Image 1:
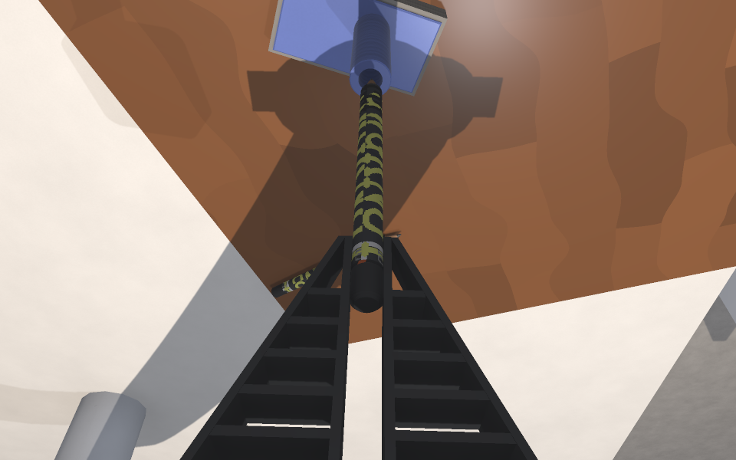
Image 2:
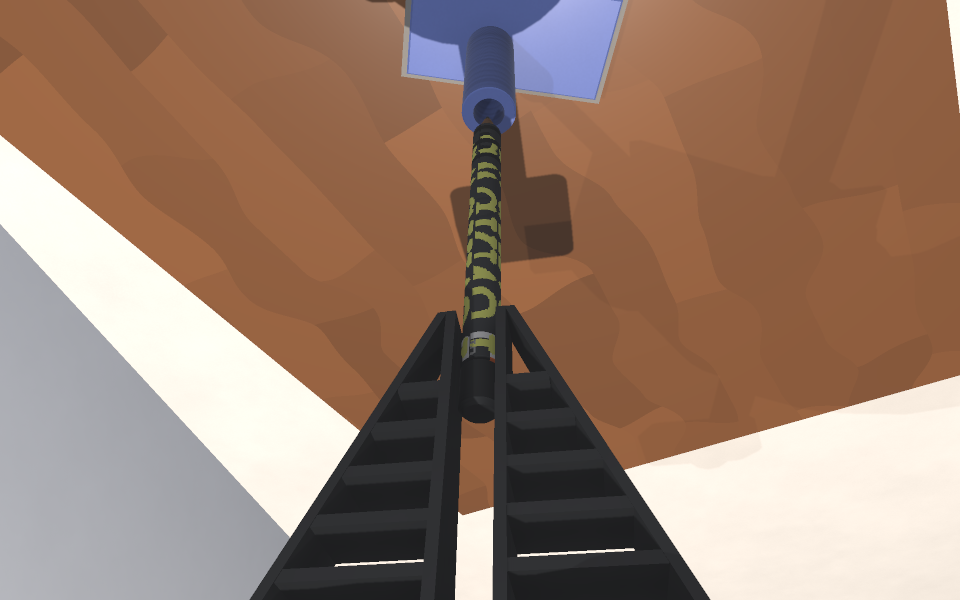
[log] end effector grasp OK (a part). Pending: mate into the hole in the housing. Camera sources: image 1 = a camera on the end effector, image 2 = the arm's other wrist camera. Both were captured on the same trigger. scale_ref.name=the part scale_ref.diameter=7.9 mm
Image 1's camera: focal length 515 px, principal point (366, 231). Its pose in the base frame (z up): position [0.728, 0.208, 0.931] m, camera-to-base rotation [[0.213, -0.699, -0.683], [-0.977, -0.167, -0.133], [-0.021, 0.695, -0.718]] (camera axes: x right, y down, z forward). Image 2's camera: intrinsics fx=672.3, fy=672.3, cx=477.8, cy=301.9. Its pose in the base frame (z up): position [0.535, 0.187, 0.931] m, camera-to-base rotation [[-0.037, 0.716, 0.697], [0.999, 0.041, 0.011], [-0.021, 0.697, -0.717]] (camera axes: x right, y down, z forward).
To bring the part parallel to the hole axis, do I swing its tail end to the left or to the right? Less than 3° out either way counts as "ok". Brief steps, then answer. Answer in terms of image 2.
Leading end at (487, 117)
50 mm back along its center line: (484, 220)
If it were straight, that would be at (485, 220)
The difference has a component of 0.6 px to the left
At about 4.11 px/mm, that's 0.6 / 4.11 = 0.1 mm
Its tail end leans asin(0.1 / 50) = 0° that way
Answer: ok
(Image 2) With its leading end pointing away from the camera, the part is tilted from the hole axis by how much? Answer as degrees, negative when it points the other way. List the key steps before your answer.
Leading end at (487, 117)
50 mm back along its center line: (484, 220)
If it were straight, that would be at (485, 220)
The difference has a component of 0.1 px further from the camera
At about 3.3 px/mm, that's 0.1 / 3.3 = 0.0 mm
Its tail end leans asin(0.0 / 50) = 0° that way
Answer: 0
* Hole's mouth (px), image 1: (370, 79)
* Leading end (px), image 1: (371, 79)
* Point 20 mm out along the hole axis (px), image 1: (369, 107)
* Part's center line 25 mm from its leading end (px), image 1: (370, 114)
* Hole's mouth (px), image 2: (488, 113)
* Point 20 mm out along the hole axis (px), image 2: (488, 149)
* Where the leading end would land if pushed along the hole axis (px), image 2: (487, 115)
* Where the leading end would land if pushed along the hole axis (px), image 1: (371, 78)
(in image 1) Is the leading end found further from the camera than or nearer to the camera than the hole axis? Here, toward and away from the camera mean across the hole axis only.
Nearer
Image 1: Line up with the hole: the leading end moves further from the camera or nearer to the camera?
Further
